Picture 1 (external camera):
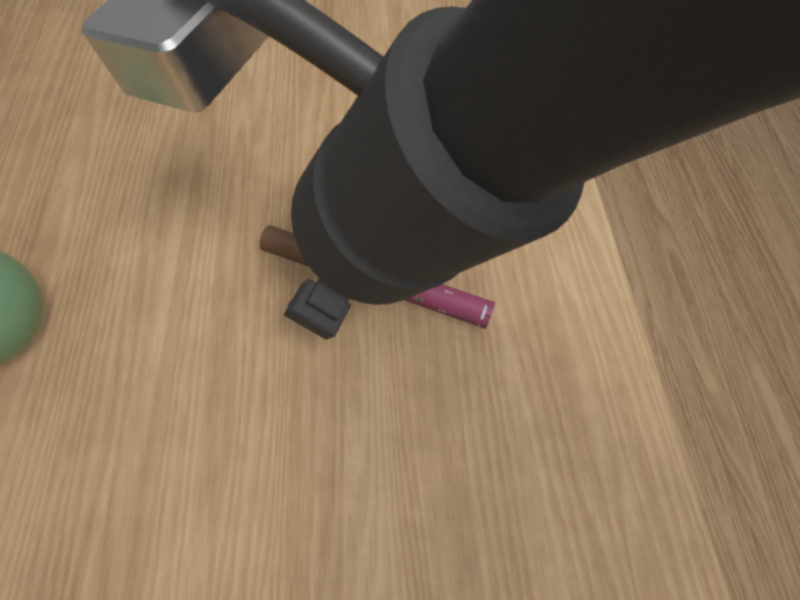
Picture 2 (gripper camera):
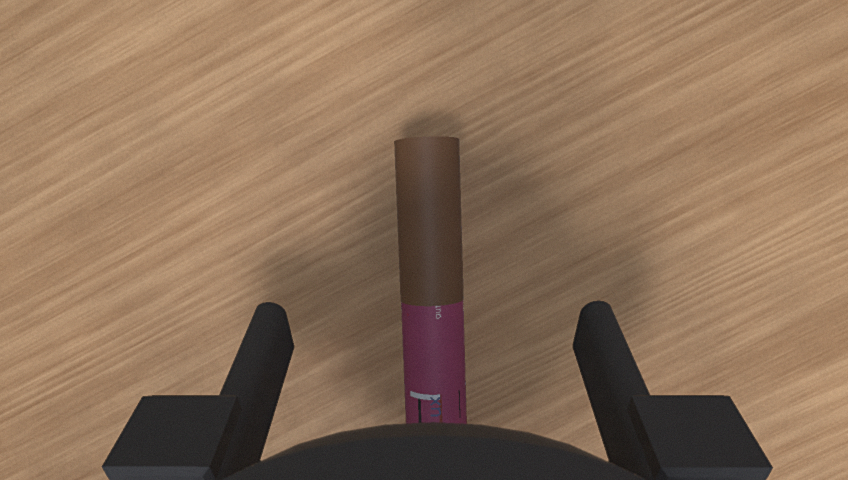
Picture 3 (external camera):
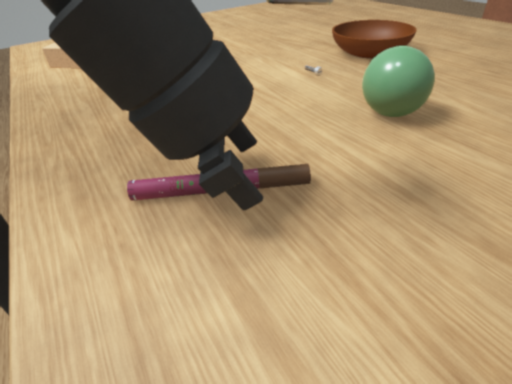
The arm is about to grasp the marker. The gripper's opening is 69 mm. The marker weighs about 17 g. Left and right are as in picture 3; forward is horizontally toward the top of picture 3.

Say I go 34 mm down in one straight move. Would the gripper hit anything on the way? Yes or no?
Yes
